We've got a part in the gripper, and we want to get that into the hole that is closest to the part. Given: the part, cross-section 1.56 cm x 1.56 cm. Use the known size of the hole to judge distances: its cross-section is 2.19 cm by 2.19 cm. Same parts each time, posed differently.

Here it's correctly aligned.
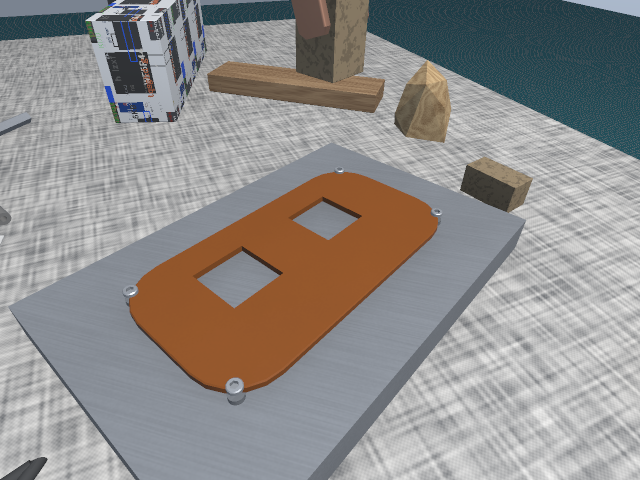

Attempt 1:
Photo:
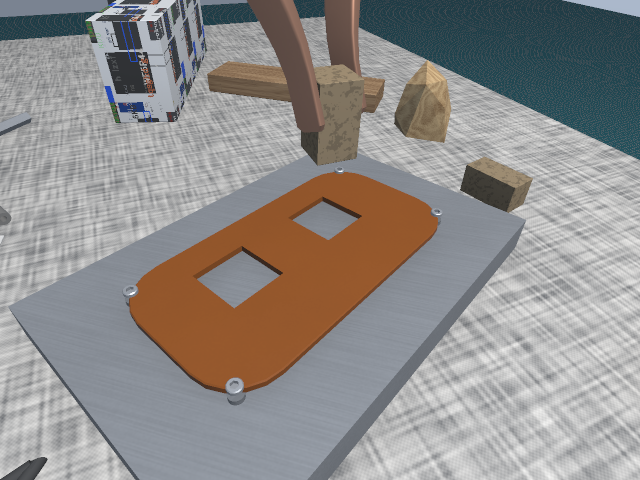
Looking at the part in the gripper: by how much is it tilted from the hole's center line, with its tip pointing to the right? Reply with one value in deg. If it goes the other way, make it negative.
-1
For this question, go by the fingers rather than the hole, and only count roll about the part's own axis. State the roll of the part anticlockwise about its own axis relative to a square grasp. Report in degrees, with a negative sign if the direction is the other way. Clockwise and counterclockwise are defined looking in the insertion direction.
-25
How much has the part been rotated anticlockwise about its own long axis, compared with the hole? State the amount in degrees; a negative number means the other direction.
-25
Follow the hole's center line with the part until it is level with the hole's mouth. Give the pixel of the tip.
(326, 216)

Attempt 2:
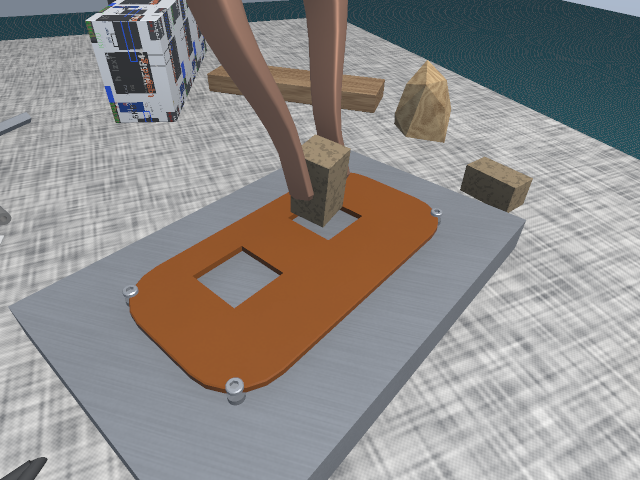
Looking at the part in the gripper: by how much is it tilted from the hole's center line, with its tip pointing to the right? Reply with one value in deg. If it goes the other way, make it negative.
-3
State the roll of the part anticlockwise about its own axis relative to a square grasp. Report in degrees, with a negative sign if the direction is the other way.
+11
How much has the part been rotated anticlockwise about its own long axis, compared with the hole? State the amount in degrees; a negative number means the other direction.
+10
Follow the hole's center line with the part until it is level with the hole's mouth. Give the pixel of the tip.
(316, 215)

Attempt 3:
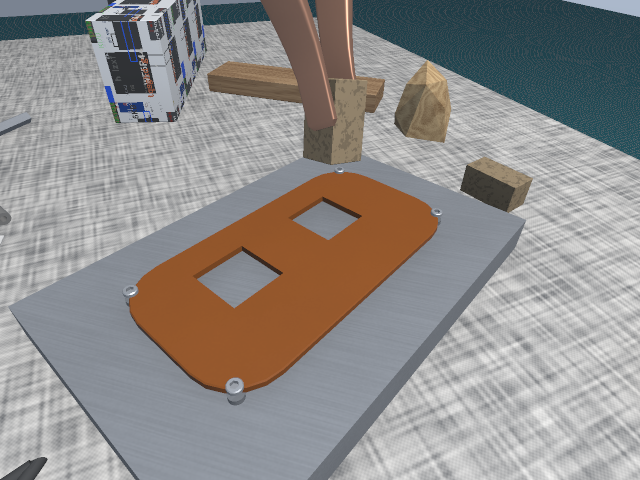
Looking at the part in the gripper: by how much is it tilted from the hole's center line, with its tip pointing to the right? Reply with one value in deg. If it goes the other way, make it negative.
-1
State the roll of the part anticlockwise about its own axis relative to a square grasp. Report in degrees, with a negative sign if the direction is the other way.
-18
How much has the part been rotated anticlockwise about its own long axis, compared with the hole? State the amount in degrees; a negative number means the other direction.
-8
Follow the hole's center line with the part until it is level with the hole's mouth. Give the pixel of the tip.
(329, 213)

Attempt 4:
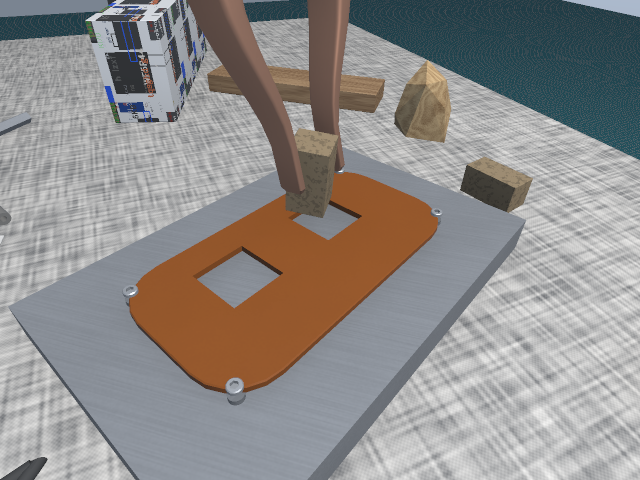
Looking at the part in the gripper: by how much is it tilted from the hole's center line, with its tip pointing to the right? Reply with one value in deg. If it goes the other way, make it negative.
-3
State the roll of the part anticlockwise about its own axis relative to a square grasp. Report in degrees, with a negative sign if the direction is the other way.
+27
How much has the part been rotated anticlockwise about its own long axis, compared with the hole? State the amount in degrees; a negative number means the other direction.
+27
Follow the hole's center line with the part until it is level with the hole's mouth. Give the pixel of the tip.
(309, 212)

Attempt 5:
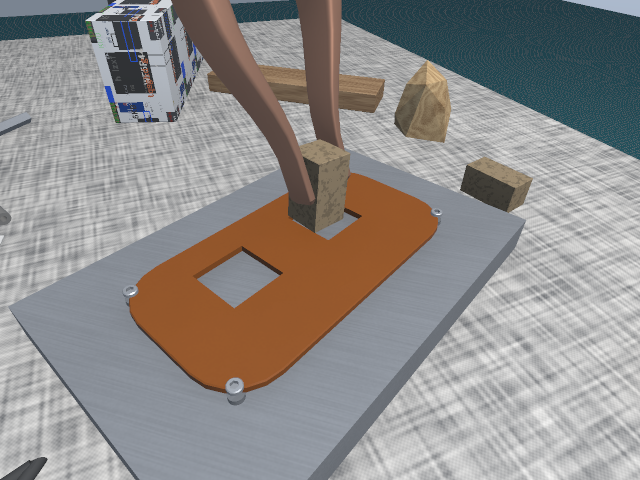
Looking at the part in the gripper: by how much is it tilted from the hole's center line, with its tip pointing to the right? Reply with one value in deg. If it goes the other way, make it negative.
-2
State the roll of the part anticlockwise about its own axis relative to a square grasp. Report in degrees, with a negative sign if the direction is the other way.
-5
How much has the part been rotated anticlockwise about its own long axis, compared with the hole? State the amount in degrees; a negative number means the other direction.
-5
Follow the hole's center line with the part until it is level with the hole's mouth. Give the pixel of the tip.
(315, 223)

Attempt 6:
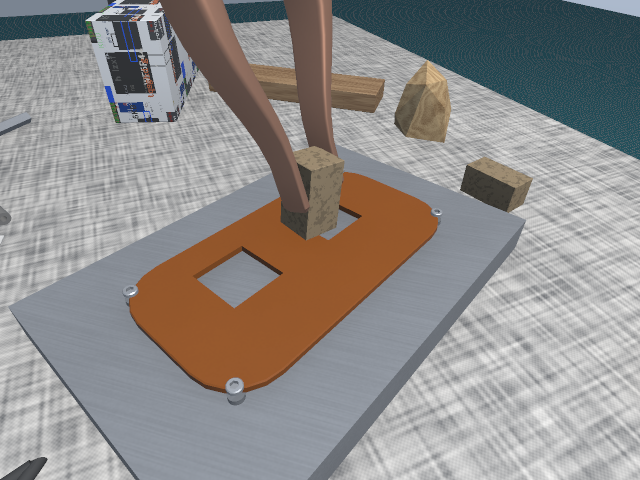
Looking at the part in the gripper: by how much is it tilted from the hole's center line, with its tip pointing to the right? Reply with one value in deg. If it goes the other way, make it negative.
-4
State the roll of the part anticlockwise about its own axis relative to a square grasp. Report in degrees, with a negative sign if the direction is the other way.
-12
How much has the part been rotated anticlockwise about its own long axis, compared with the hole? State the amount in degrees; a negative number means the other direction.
-7
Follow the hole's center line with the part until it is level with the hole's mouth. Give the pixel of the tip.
(308, 230)

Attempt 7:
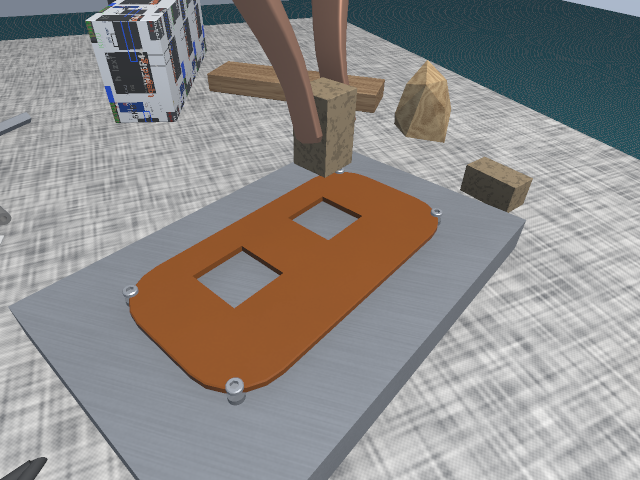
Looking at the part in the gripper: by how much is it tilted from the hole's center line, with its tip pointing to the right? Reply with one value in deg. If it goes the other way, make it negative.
0
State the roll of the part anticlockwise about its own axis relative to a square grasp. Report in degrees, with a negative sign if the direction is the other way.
0
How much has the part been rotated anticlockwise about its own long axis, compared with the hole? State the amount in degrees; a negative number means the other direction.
0
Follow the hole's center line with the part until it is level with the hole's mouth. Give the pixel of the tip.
(321, 214)
